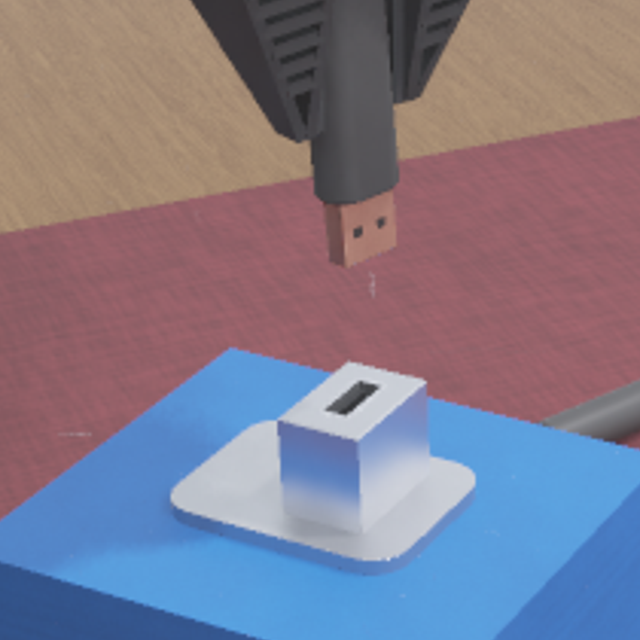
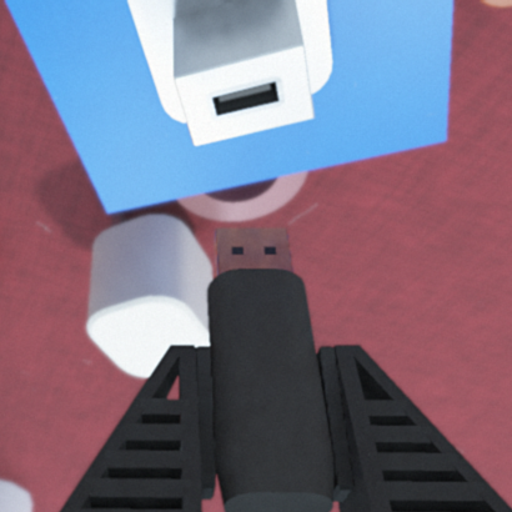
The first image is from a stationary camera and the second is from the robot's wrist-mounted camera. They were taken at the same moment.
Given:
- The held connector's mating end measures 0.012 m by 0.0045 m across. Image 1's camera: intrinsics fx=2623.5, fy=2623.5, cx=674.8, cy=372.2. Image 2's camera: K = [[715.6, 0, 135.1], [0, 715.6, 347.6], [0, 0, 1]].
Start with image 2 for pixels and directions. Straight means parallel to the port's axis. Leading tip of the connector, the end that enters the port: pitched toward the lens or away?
Away

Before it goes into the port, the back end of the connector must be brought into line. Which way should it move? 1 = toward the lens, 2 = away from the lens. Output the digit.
2

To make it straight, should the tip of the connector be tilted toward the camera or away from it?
The tip should be tilted 3° toward the camera.

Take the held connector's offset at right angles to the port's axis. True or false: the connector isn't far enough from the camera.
False

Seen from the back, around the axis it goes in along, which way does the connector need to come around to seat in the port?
Counterclockwise

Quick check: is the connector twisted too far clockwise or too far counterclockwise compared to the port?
clockwise

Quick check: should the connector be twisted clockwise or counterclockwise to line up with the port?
counterclockwise

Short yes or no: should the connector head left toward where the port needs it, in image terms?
No
